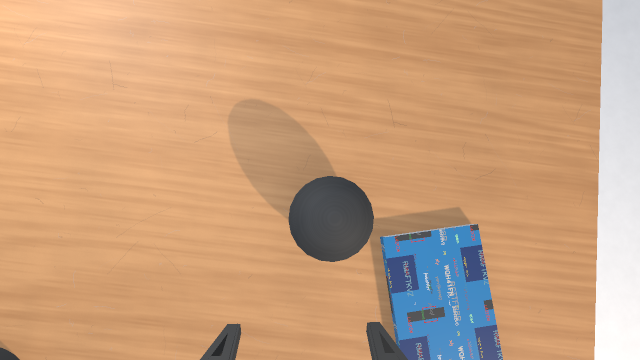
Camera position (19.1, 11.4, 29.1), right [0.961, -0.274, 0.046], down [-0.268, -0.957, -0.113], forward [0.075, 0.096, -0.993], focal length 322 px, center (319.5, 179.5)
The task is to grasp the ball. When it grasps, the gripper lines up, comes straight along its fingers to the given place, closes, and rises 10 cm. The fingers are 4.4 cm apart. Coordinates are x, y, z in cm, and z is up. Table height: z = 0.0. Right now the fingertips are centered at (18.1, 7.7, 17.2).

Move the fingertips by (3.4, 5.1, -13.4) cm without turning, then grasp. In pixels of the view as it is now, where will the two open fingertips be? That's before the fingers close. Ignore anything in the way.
(301, 191) and (357, 191)

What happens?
A finger hits the ball on the way in.

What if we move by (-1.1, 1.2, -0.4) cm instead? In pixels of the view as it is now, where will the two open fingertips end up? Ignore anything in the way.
(203, 300) and (325, 299)
